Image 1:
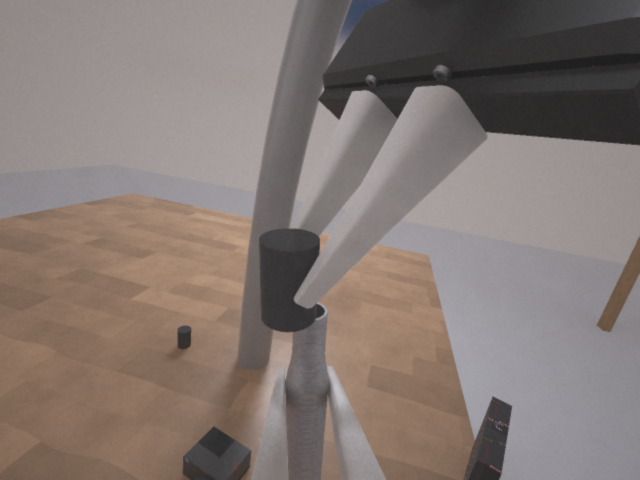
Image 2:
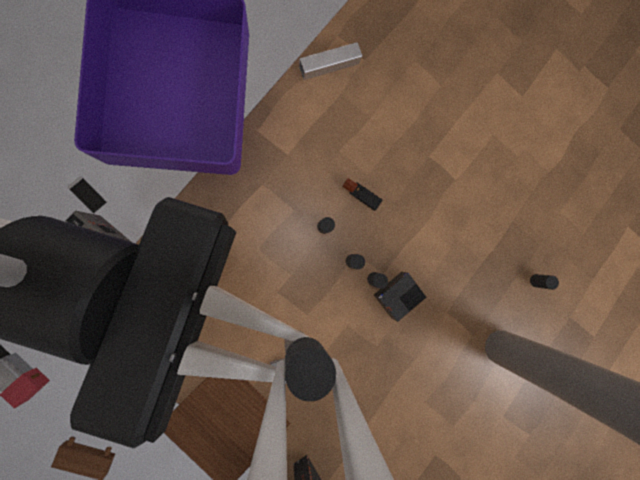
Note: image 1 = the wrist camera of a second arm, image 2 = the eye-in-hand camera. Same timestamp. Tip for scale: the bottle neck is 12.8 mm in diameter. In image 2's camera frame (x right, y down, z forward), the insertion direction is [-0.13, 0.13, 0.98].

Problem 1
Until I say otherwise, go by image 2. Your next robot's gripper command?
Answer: Shift the gripped cap 0.7 mm to the right and 8.7 mm toward the bottom of the picture. Then slide it straight on.
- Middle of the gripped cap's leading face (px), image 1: (288, 315)
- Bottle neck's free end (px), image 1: (310, 310)
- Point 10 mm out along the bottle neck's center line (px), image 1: (311, 286)
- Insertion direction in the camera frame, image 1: [-0.05, 0.93, 0.36]
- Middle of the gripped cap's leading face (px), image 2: (305, 358)
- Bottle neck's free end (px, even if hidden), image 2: (306, 377)
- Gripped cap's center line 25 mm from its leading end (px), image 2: (310, 371)
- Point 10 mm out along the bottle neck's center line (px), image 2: (308, 384)
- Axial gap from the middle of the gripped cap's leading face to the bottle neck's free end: 0.3 mm
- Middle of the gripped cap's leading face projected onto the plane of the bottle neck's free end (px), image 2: (305, 358)
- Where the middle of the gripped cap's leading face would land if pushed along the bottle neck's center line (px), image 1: (288, 316)

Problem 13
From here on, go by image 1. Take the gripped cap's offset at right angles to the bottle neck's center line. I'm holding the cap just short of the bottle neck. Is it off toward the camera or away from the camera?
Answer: It's off toward the camera.

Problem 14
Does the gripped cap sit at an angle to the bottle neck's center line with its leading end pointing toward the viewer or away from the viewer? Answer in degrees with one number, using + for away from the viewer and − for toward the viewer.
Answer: +1
